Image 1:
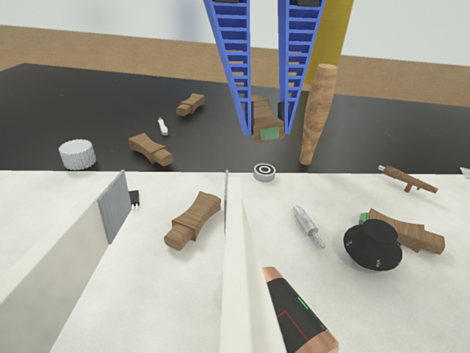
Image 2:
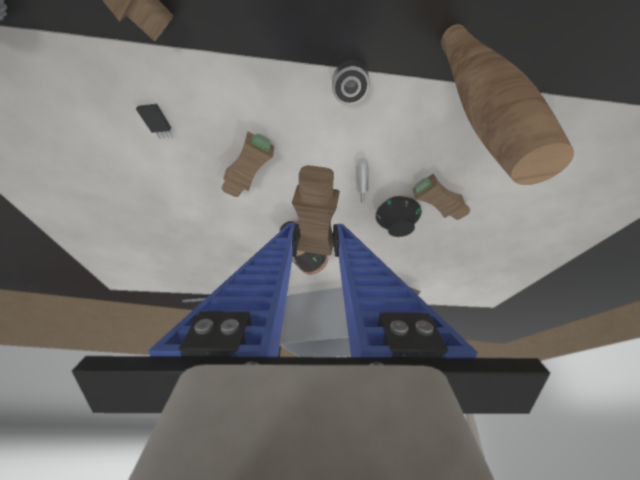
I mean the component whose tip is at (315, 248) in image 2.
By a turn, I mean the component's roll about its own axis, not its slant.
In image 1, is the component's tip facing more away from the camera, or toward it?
toward
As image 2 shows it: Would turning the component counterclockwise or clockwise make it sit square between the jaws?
counterclockwise
